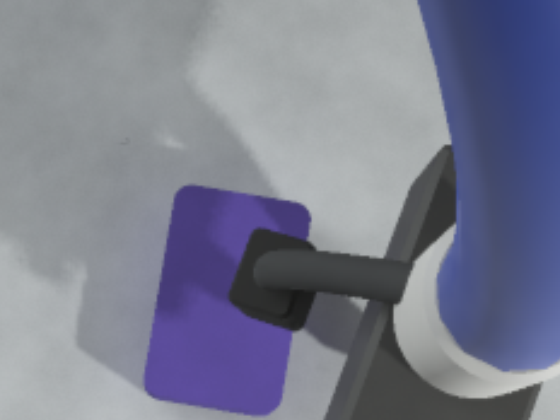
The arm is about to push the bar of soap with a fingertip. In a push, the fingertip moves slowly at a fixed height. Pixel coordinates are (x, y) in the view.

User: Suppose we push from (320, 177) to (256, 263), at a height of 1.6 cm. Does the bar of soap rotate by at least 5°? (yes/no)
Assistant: no
